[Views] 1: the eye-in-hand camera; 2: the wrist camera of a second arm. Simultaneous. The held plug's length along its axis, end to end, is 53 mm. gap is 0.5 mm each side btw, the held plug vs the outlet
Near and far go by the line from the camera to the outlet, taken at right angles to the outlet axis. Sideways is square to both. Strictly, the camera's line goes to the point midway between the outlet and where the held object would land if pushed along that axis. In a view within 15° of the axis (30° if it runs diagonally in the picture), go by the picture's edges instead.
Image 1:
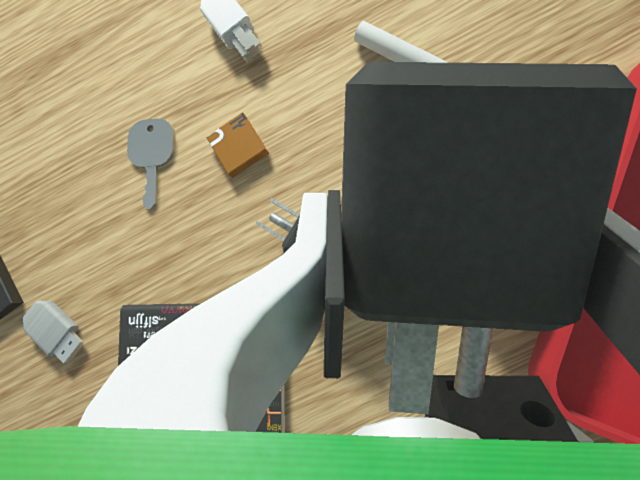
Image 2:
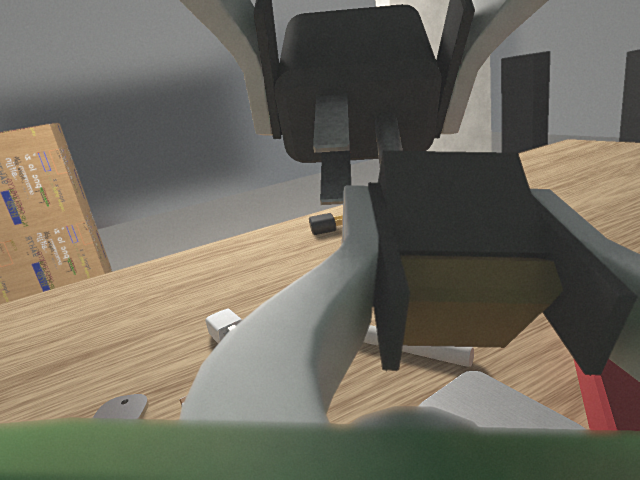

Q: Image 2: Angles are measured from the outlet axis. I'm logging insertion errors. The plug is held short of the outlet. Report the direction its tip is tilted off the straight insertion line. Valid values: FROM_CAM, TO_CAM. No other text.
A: TO_CAM
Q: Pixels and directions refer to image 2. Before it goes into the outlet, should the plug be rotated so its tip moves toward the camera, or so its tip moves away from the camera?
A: It should be rotated so its tip moves away from the camera.
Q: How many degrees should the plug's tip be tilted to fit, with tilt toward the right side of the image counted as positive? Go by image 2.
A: -2°
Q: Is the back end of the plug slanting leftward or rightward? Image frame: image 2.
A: It slants leftward.
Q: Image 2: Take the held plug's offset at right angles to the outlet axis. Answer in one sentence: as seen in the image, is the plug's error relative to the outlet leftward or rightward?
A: Its error is leftward.
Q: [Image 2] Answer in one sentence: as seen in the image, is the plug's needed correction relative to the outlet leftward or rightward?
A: Its needed correction is rightward.
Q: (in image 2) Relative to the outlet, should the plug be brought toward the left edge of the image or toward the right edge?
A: It should be brought toward the right edge.
